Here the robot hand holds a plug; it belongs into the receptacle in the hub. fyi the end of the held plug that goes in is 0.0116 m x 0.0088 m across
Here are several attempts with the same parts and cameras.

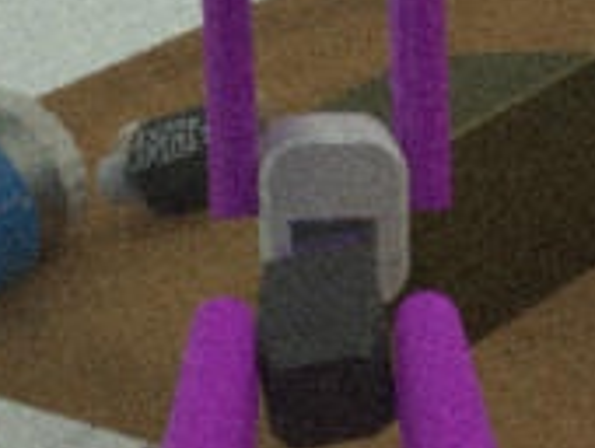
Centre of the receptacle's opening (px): (334, 244)
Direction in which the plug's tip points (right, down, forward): [-0.02, -0.29, 0.96]
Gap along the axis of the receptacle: 6.0 mm

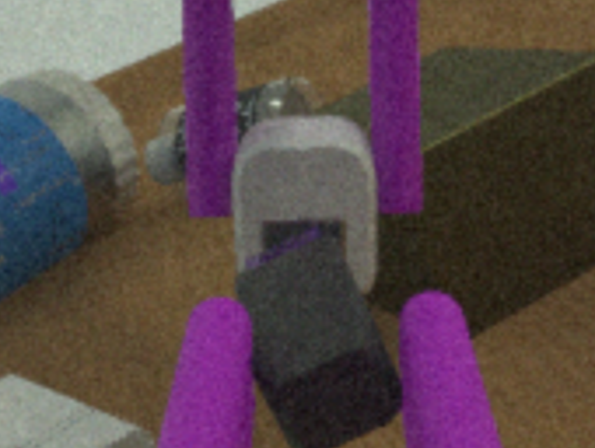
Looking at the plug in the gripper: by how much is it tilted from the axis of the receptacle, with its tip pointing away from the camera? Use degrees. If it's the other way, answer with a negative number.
1
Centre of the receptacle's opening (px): (303, 244)
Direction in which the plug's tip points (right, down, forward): [-0.14, -0.28, 0.95]
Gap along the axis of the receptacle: 13.5 mm

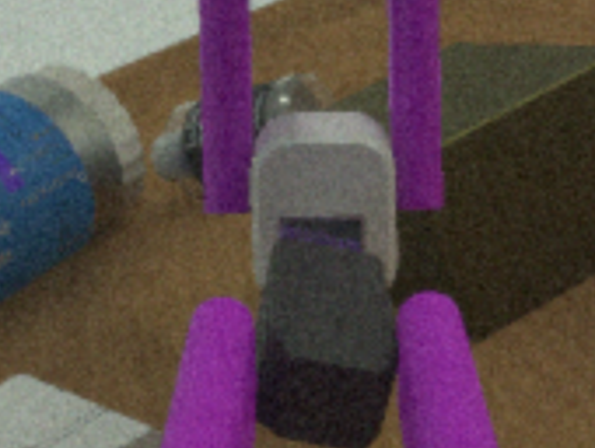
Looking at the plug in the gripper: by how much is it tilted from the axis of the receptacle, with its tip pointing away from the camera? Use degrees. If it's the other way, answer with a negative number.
-1
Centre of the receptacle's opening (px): (322, 242)
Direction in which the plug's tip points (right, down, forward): [-0.04, -0.31, 0.95]
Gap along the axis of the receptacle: 9.6 mm

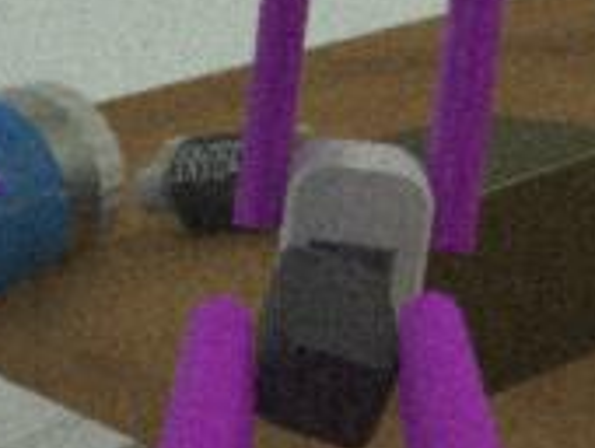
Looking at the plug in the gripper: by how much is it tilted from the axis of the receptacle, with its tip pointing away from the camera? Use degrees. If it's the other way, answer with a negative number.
0
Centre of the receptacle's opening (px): (349, 269)
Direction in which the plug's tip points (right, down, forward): [-0.03, -0.24, 0.97]
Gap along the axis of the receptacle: 4.6 mm

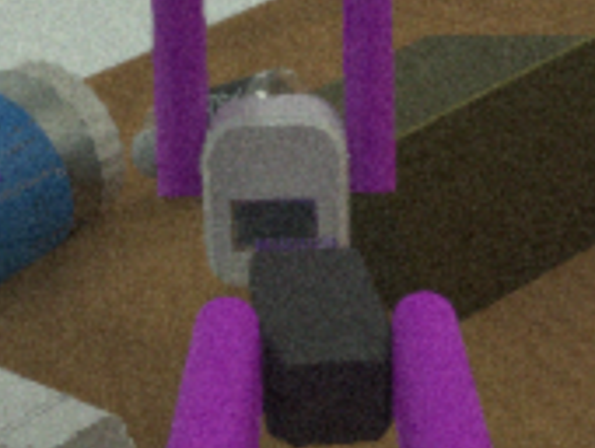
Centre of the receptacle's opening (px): (274, 224)
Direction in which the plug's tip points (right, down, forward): [-0.12, -0.29, 0.95]
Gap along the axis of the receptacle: 10.4 mm

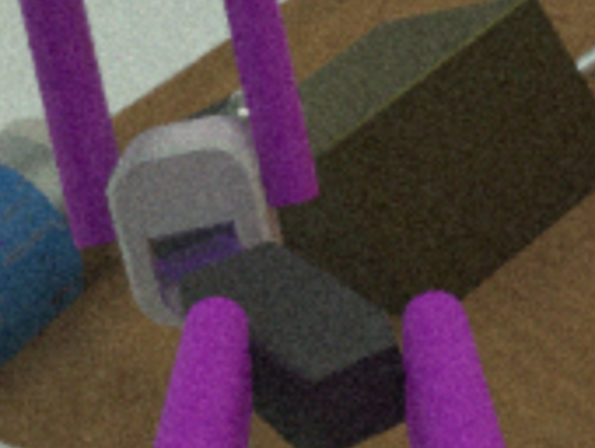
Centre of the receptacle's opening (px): (196, 256)
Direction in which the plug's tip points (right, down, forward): [-0.48, -0.26, 0.84]
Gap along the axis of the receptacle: 5.6 mm

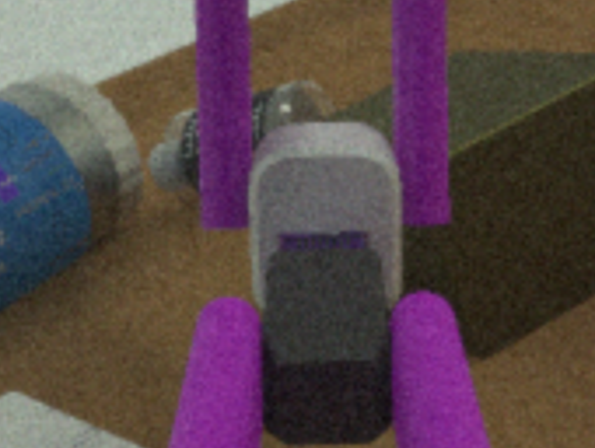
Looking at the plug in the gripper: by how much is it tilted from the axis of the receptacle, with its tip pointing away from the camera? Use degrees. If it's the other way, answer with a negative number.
0
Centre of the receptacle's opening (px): (324, 259)
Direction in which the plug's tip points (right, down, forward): [-0.02, -0.29, 0.96]
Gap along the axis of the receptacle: 0.5 mm

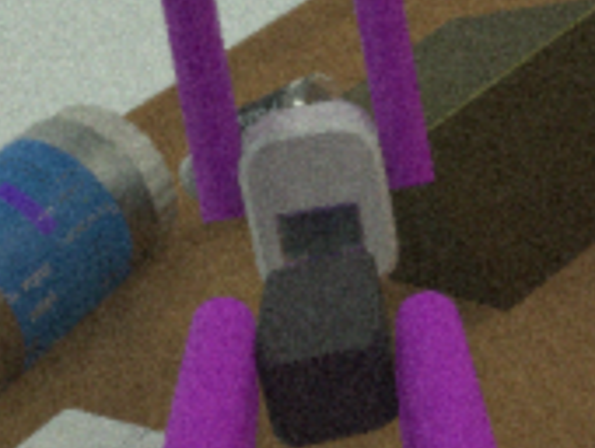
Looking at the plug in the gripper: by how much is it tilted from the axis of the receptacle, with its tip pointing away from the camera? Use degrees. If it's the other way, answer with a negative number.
3
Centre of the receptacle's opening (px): (320, 232)
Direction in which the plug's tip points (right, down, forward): [0.01, -0.23, 0.97]
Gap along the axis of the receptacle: 11.7 mm
